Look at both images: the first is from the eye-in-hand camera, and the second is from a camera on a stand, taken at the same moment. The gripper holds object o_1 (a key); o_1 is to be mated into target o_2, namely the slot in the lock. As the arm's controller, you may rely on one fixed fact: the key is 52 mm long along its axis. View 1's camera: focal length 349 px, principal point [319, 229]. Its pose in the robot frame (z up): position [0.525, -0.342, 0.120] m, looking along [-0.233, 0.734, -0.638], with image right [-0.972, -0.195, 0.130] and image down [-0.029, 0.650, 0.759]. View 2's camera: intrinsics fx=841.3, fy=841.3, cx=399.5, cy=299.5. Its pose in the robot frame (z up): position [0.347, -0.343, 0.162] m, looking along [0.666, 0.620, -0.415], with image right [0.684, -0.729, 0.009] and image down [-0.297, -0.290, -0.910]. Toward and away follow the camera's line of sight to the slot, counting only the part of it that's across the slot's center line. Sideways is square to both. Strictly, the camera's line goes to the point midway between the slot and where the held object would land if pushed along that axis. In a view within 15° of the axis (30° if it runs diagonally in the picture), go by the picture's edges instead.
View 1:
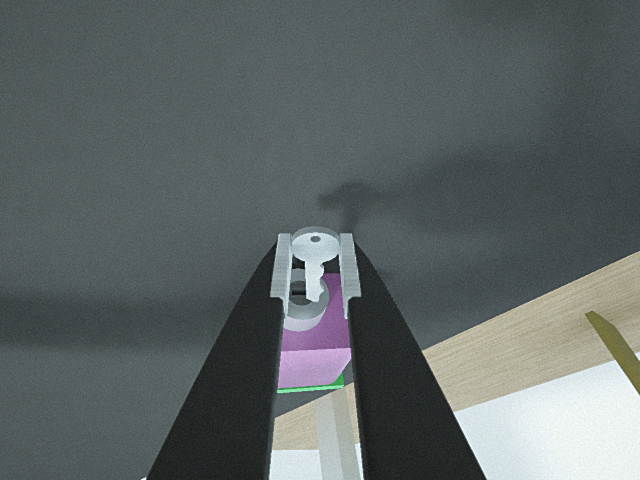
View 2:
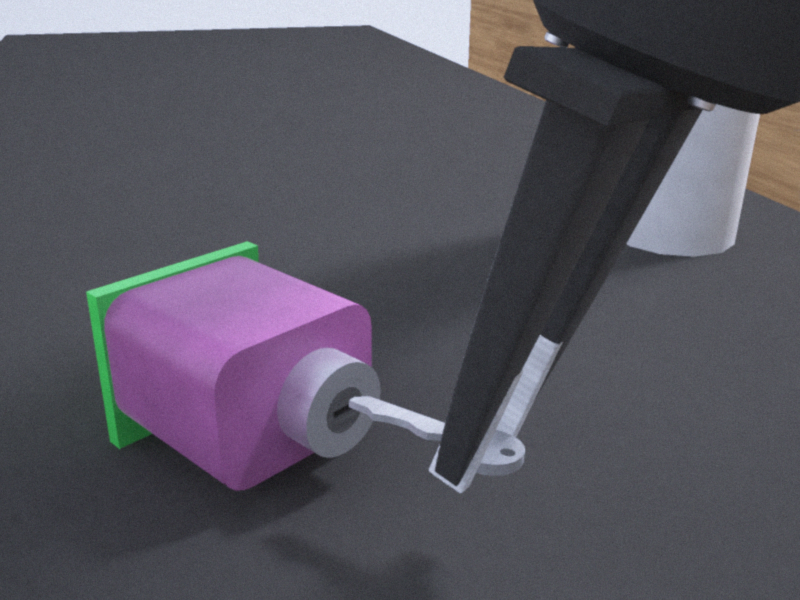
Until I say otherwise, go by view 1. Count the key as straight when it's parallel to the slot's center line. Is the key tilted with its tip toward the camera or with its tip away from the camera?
It's tilted 4° with its tip away from the camera.
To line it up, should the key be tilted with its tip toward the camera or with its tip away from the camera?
Tilt it 4° with its tip toward the camera.
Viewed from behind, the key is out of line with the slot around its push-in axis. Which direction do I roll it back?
Counterclockwise
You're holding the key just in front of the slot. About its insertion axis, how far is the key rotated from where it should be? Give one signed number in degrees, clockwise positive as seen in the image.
+7°
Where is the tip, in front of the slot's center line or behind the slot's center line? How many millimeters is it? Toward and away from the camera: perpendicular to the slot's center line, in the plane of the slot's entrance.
In front, 6.0 mm
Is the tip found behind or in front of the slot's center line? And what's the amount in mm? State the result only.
In front, 6.0 mm
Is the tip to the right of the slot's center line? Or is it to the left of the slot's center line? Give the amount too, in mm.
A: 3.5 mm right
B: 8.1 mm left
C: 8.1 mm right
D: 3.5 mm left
C
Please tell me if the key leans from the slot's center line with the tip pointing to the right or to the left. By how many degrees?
Right, 10°
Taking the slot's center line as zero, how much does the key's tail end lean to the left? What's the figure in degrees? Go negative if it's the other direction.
10
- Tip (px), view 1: [315, 299]
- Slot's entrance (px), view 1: [300, 292]
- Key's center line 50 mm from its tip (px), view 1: [315, 232]
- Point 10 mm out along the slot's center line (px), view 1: [303, 282]
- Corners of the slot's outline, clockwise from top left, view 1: [291, 290], [309, 290], [309, 294], [292, 295]
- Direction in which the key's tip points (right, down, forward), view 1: [-0.01, 0.65, 0.76]
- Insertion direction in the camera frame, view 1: [-0.20, 0.65, 0.73]
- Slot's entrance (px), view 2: [344, 410]
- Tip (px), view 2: [351, 401]
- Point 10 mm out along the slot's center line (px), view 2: [368, 422]
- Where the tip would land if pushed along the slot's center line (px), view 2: [331, 391]
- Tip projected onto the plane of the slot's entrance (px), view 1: [312, 307]
